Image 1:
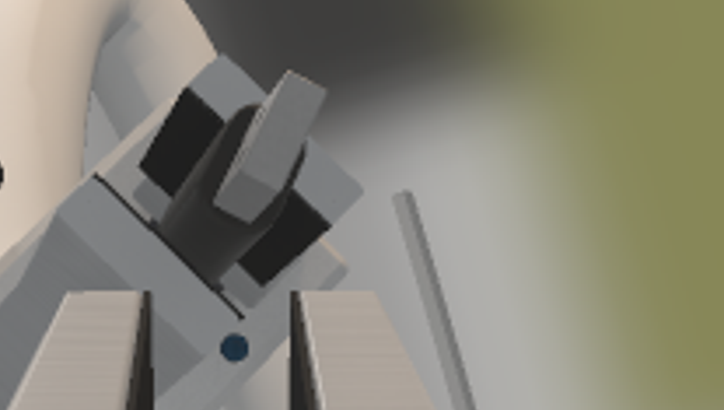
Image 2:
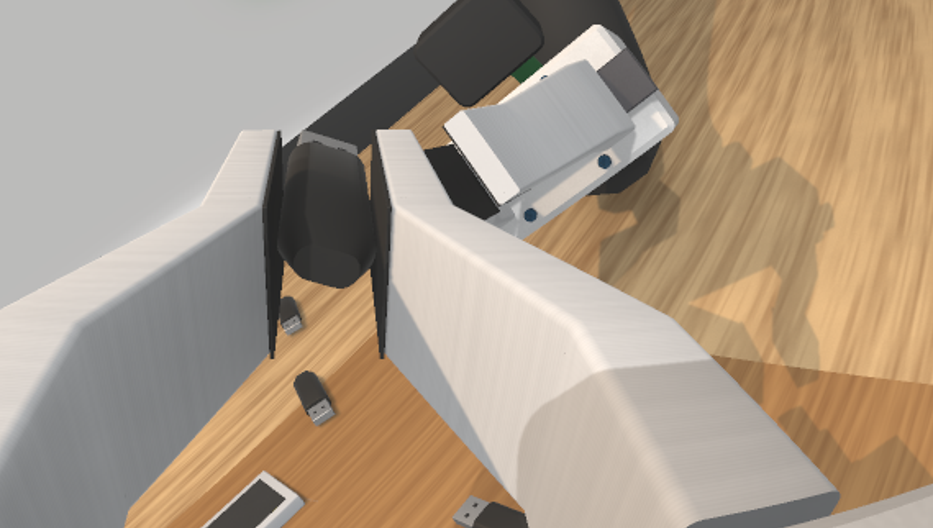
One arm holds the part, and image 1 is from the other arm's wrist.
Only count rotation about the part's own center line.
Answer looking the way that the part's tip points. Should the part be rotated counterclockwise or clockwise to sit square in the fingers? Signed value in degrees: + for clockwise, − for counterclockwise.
-18
